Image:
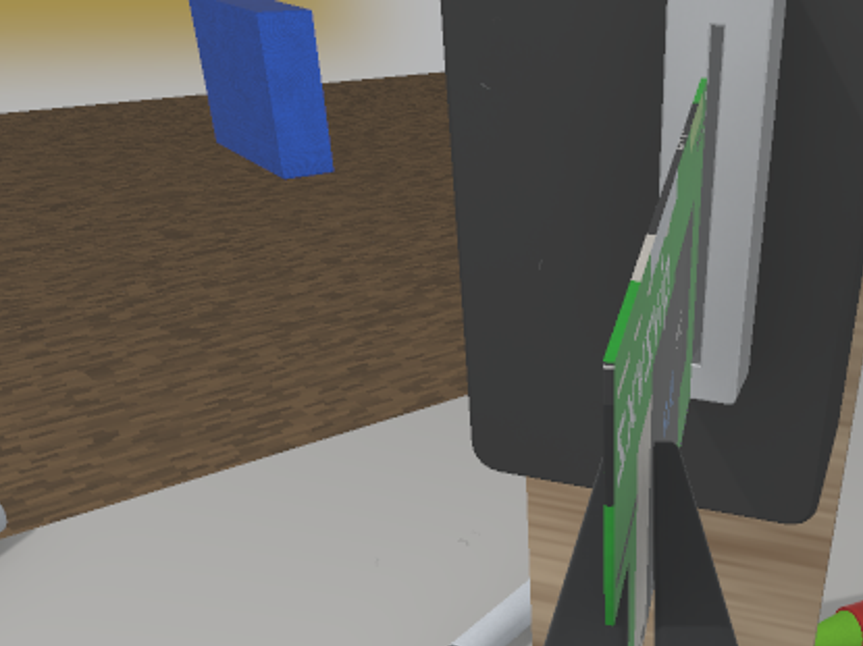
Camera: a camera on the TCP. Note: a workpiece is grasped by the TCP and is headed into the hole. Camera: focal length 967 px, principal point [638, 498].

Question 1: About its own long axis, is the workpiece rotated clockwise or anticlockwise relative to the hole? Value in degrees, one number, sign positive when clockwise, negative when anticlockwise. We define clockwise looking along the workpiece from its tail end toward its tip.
0

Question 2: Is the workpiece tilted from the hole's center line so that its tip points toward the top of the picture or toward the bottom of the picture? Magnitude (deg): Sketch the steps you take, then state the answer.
Tip at [695, 253]
50 mm back along its center line: [657, 415]
If it were straight, that would be at [599, 379]
The difference has a component of 30.7 px toward the bottom of the picture
At about 7.42 px/mm, that's 30.7 / 7.42 = 4.1 mm
Its tail end leans asin(4.1 / 50) = 5° that way, so its tip points toward the top of the picture
Final answer: 5° up

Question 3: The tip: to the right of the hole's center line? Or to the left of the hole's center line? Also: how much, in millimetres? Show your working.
Tip at [695, 253], hole at [704, 211]
Gap along the axis ≈ 5.1 mm
Pushed straight in, it lands at [702, 244]
Its miss has a component of 1.5 px to the left
Scale that way ≈ 5.91 px/mm
Offset = 1.5 / 5.91 = 0.3 mm
Final answer: 0.3 mm left

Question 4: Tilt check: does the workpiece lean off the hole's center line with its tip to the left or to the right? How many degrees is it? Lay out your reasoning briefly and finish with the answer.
Tip at [695, 253]
50 mm back along its center line: [657, 415]
If it were straight, that would be at [599, 379]
The difference has a component of 56.8 px to the right
At about 7.95 px/mm, that's 56.8 / 7.95 = 7.1 mm
Its tail end leans asin(7.1 / 50) = 8° that way, so its tip points to the left
Final answer: 8° left

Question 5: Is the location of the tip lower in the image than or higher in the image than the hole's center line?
Lower

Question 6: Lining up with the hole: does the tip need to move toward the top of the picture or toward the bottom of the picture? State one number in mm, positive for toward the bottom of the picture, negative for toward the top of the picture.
-5.5

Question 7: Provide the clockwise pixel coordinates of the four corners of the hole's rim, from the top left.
[710, 28], [723, 29], [699, 363], [689, 361]

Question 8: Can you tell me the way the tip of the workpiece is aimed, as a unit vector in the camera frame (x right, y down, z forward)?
[0.14, -0.60, 0.79]
